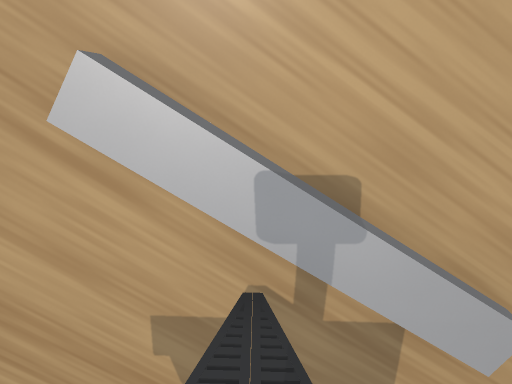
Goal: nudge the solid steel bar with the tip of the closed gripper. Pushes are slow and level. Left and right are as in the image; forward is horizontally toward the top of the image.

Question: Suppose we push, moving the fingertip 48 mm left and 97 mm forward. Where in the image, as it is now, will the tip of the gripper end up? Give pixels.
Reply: (112, 56)

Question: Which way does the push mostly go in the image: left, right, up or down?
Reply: up

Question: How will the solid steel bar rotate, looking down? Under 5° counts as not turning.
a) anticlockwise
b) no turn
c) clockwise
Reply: c

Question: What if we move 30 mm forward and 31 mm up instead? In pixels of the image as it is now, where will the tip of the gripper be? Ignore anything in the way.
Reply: (250, 275)
